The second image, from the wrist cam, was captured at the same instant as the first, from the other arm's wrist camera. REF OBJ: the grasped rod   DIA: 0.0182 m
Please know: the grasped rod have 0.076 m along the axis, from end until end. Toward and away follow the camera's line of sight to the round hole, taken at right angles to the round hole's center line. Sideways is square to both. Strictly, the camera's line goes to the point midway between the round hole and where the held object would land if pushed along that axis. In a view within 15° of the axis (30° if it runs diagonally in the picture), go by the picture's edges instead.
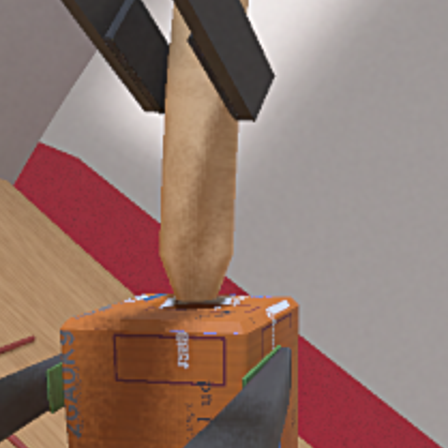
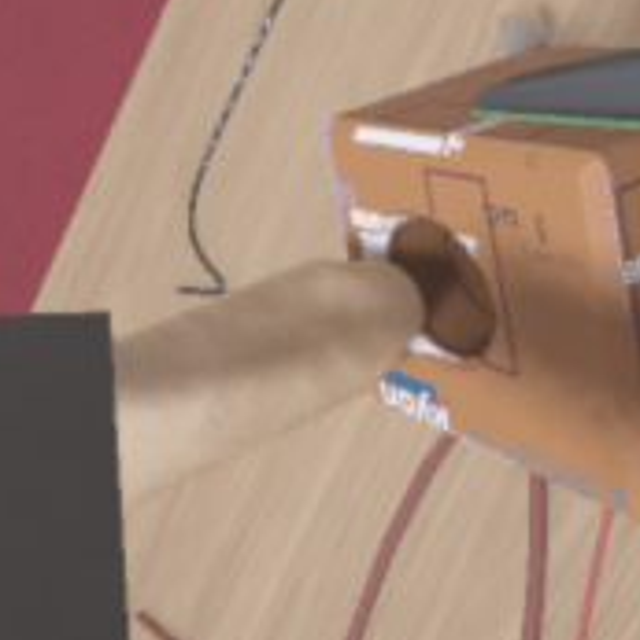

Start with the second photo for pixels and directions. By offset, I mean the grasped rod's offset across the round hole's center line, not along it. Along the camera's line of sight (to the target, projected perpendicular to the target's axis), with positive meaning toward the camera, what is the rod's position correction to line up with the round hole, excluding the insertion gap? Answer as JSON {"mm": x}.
{"mm": 7.2}
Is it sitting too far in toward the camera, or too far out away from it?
Too far out away from it
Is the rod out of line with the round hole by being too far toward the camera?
No
